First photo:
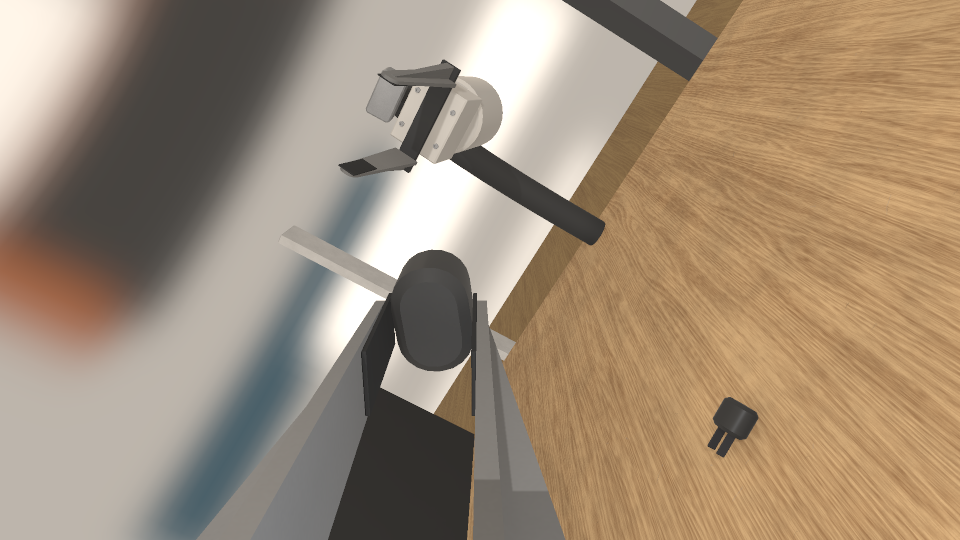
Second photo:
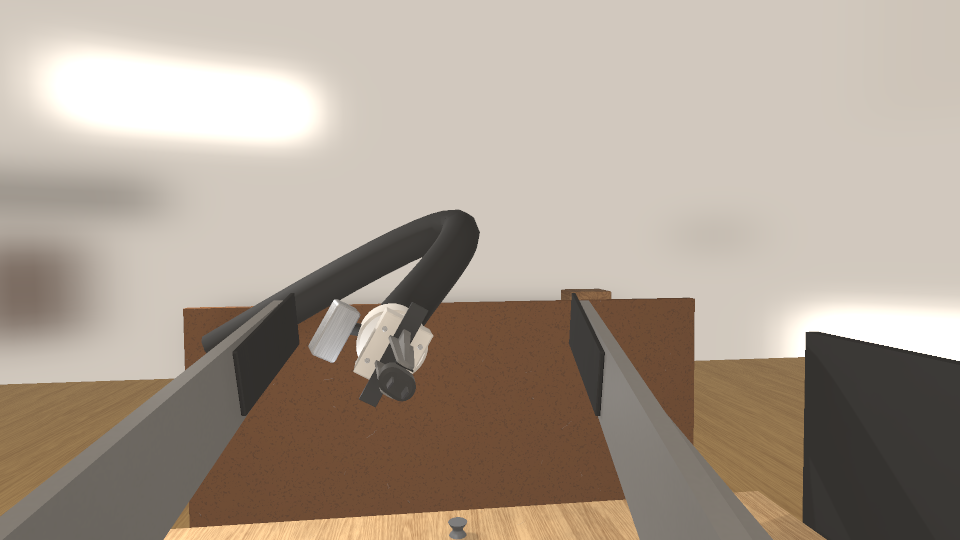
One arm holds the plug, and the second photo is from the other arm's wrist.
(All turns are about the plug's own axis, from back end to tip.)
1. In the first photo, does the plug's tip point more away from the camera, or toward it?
away

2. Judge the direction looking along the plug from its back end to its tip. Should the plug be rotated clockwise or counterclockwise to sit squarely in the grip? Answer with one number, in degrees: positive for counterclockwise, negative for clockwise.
-7.5

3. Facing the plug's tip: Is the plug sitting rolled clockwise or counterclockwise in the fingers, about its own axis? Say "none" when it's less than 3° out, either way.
clockwise

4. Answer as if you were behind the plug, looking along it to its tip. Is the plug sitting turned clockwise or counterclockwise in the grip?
counterclockwise
